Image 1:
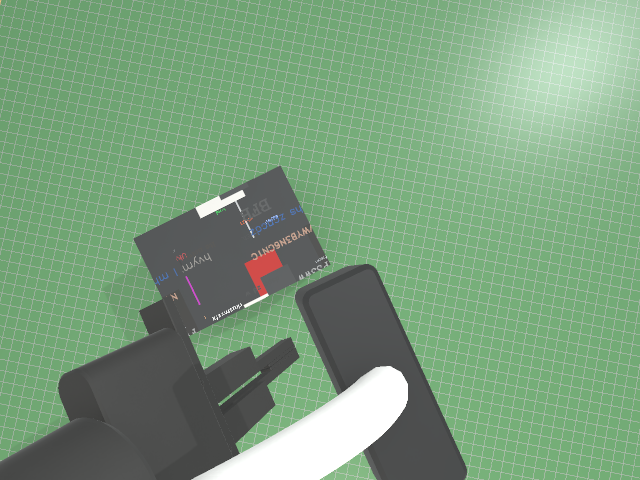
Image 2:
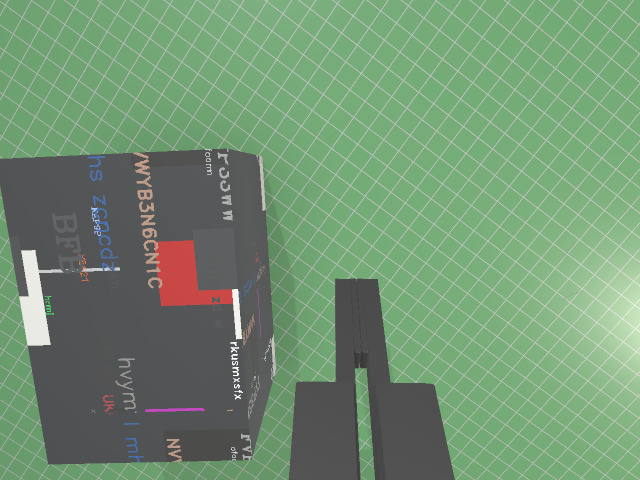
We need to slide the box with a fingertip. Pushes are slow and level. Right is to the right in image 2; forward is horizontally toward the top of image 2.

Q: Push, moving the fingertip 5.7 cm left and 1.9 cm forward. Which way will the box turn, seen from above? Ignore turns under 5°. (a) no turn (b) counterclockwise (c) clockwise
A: b

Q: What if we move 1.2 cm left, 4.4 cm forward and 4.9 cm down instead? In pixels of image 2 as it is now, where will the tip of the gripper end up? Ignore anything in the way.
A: [325, 167]

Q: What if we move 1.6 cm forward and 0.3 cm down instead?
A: [355, 241]

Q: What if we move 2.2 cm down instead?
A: [353, 271]

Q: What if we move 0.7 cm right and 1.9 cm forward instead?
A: [374, 236]
